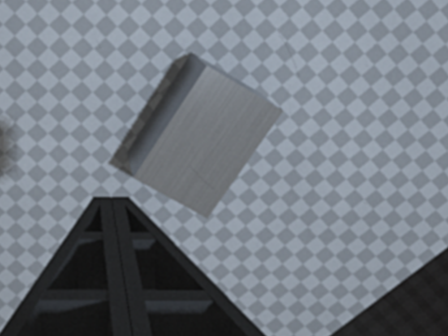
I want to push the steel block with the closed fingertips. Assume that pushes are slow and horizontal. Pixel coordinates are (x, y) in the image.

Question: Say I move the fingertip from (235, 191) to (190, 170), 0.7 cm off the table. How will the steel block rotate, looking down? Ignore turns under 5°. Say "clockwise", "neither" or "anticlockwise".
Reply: clockwise
